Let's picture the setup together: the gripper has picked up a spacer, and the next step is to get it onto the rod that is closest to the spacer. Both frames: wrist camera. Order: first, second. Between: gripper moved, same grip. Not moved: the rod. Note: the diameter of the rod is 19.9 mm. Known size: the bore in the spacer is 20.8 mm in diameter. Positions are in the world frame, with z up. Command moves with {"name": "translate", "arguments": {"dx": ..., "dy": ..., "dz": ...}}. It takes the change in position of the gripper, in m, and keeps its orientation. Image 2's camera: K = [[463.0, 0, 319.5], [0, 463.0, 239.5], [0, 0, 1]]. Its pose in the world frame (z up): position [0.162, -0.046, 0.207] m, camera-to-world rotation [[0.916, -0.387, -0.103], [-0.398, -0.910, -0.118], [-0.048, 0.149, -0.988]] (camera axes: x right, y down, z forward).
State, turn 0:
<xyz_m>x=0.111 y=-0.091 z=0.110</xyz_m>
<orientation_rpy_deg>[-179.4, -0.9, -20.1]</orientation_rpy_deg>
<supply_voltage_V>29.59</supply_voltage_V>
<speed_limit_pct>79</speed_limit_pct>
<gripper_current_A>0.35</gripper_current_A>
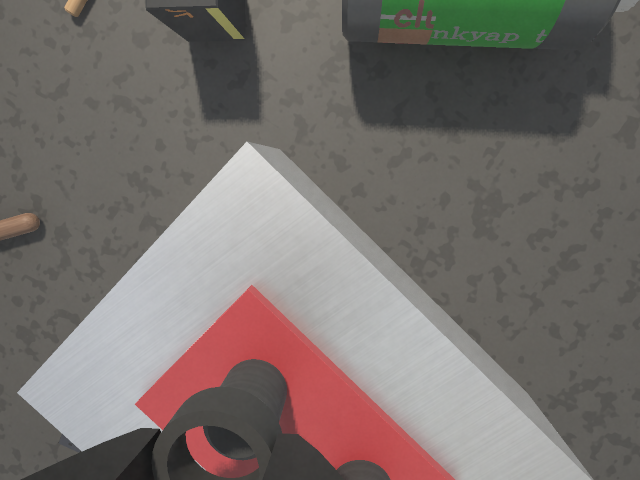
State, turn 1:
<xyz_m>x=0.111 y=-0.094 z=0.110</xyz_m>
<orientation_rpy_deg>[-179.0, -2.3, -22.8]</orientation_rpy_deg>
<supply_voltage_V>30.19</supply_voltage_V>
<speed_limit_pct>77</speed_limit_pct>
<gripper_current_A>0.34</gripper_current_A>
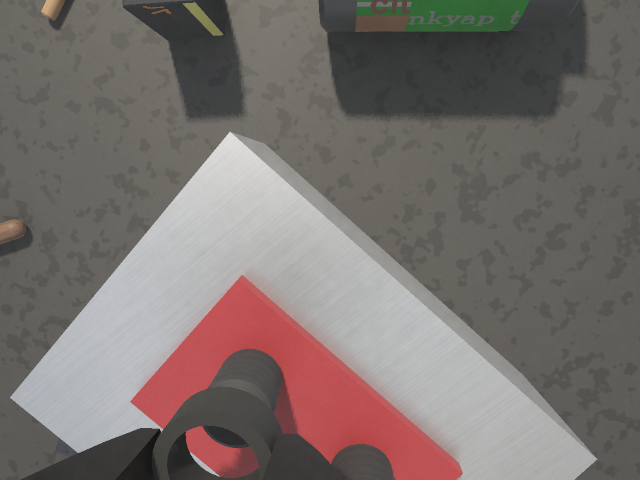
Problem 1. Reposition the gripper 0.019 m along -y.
{"name": "translate", "arguments": {"dx": 0.000, "dy": -0.019, "dz": 0.000}}
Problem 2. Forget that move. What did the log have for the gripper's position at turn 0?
x=0.111 y=-0.091 z=0.110
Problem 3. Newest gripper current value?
0.34 A
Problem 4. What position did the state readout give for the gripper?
x=0.111 y=-0.094 z=0.110
